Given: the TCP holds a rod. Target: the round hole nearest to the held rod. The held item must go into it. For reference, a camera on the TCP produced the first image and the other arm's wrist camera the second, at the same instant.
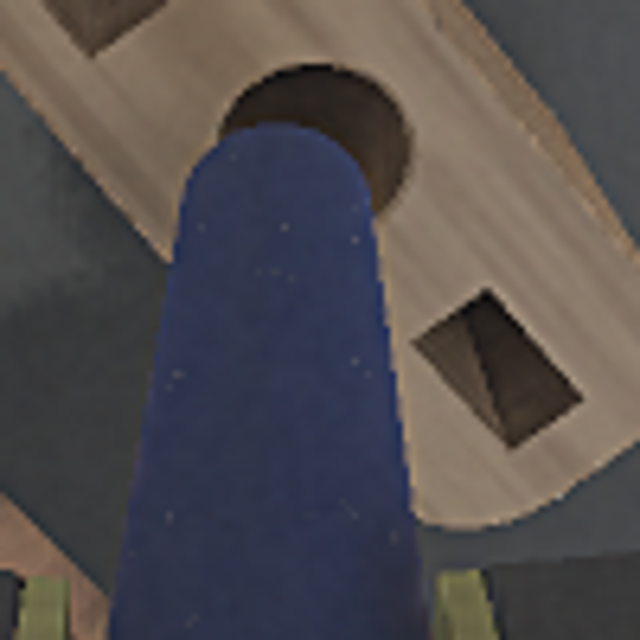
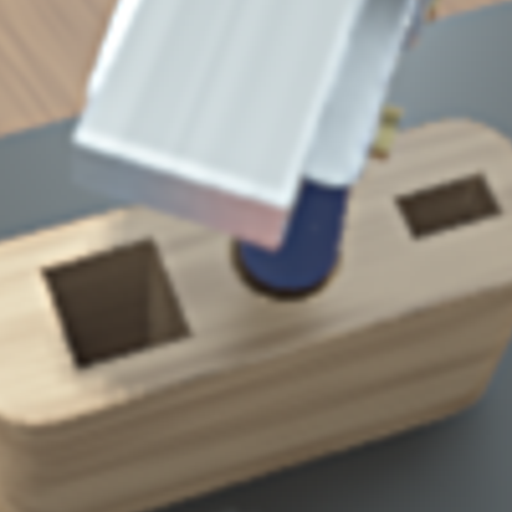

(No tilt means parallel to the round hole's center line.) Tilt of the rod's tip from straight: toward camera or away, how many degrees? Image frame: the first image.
Away, 3°
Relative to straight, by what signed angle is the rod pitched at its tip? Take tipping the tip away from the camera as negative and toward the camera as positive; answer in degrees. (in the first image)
-3°
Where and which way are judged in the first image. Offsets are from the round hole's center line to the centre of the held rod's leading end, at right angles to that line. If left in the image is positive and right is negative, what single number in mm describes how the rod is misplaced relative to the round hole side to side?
+3.2 mm
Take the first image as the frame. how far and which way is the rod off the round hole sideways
3.2 mm left
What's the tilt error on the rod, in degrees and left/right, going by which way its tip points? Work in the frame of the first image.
3° right
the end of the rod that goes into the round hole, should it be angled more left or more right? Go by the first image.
left
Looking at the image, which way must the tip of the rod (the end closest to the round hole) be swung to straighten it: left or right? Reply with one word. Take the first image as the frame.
left
